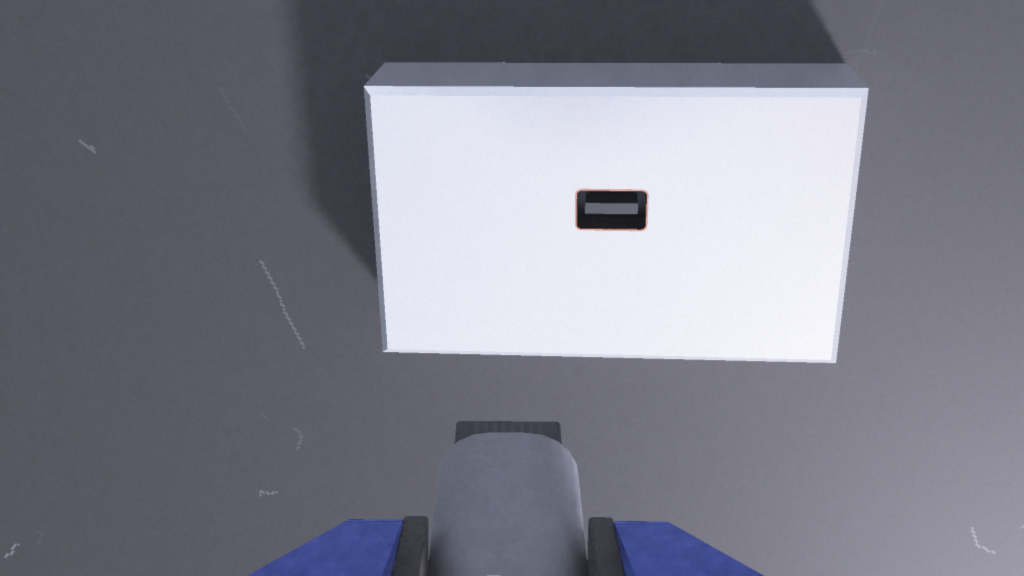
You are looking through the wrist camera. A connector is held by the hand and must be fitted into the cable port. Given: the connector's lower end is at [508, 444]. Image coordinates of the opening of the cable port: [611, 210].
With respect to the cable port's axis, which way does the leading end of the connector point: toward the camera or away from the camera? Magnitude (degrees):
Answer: 1 degree toward
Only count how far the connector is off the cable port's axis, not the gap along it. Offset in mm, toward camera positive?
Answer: -1.2 mm
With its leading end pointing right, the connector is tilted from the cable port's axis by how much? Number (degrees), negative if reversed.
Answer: -5
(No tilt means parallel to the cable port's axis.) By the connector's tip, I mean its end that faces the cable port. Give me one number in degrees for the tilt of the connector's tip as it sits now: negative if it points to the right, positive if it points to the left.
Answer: +5°
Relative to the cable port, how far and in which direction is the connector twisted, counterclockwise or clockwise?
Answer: It's twisted 2° clockwise.
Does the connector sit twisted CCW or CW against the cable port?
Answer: It sits twisted 2° CW.
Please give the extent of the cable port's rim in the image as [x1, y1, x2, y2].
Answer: [576, 190, 647, 229]
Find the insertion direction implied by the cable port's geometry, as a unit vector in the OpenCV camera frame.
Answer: [0.08, -0.40, 0.91]
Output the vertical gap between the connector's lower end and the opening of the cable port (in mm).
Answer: 79.7
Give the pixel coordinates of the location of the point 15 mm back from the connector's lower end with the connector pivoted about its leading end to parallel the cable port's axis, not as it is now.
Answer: [495, 522]
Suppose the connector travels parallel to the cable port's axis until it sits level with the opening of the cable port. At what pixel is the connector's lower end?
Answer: [545, 211]
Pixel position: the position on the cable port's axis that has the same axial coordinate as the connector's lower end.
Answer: [612, 444]
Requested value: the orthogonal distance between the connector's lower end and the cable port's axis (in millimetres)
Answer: 12.0
